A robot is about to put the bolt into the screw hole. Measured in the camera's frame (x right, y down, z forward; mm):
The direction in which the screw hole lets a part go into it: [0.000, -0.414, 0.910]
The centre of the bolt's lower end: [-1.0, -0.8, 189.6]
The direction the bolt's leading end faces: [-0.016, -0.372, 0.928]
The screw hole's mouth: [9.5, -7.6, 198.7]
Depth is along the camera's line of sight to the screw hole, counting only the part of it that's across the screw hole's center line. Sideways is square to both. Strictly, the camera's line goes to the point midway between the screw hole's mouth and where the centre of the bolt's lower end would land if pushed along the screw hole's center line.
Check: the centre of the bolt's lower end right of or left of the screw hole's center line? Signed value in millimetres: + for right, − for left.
-10.6
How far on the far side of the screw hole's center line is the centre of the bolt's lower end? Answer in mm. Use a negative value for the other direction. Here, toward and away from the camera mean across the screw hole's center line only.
+1.8
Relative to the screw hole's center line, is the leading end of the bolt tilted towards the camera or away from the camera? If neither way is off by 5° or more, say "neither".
neither
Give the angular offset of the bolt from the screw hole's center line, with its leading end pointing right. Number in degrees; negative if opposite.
-1
